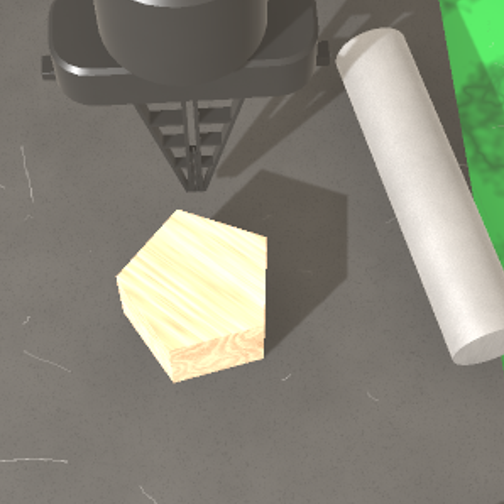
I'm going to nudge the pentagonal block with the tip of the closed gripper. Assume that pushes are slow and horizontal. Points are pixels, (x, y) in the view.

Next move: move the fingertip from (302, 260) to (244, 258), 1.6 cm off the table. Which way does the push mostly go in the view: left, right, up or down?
left

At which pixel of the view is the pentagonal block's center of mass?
(200, 297)

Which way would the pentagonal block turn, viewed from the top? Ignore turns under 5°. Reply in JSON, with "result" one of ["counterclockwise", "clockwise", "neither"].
{"result": "counterclockwise"}
